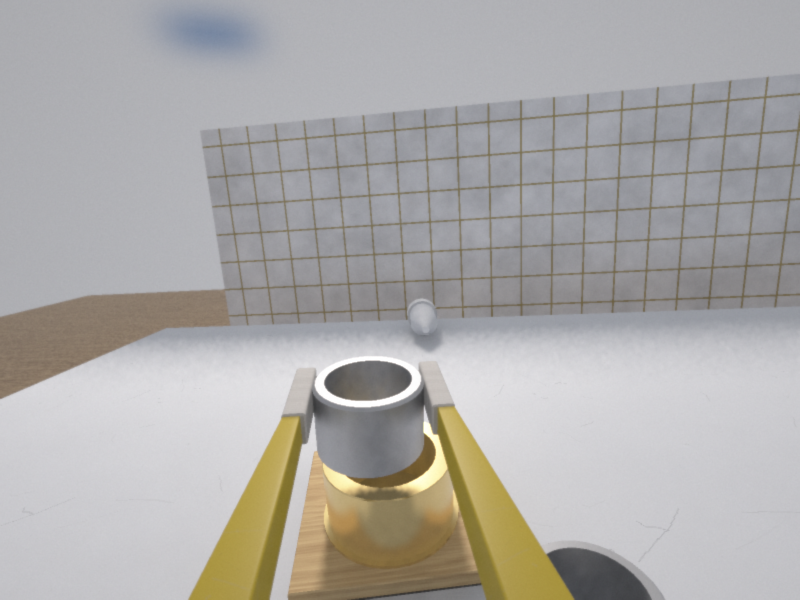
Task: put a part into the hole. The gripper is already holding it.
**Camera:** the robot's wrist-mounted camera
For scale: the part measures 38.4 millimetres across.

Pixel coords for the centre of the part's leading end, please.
[370, 441]

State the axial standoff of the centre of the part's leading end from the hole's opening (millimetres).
13.8 mm

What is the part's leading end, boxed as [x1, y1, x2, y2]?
[317, 412, 423, 478]

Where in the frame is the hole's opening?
[387, 452]

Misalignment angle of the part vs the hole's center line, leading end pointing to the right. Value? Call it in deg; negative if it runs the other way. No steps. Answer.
-2

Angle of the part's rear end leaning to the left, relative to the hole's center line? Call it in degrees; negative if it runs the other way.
-2

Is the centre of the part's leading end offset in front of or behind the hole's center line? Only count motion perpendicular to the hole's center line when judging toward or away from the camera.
in front

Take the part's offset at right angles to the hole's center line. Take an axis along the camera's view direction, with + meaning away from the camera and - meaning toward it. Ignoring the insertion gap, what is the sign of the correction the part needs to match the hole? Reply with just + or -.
+

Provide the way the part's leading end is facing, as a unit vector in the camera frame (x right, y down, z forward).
[0.02, 0.96, 0.29]

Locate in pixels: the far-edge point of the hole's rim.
[383, 424]

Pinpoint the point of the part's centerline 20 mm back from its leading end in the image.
[368, 391]

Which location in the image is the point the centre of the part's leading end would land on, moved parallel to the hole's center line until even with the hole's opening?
[373, 473]

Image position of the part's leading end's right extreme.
[423, 437]

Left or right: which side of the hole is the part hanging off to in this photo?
left

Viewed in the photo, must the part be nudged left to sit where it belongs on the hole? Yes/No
No
